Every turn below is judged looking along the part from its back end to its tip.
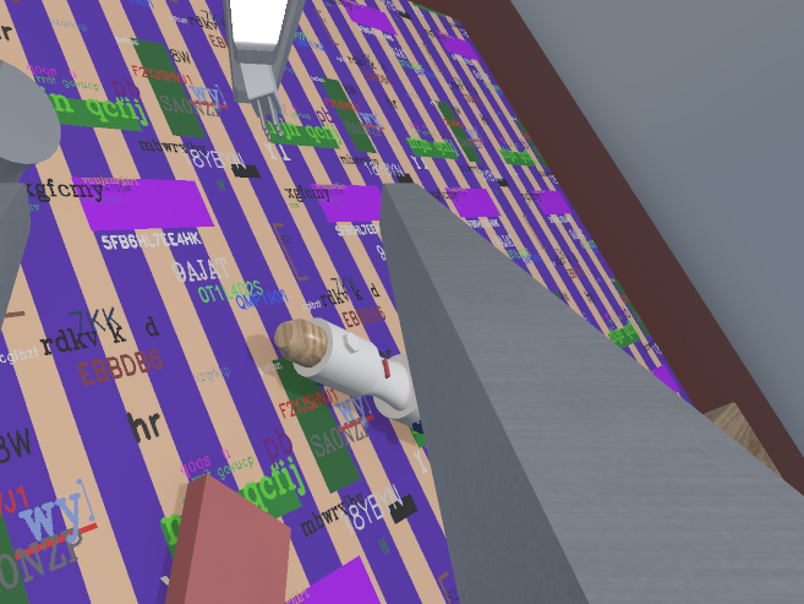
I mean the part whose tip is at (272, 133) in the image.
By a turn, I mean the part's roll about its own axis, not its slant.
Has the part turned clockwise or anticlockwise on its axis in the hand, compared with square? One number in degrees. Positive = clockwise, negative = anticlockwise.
16
